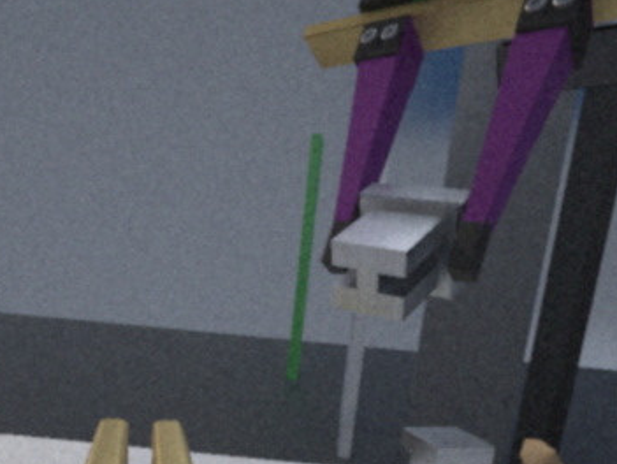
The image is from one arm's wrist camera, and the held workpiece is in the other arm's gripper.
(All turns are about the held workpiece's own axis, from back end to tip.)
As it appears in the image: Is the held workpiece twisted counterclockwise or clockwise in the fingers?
clockwise

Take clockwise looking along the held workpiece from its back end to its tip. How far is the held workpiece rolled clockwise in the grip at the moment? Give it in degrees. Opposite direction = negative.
-5
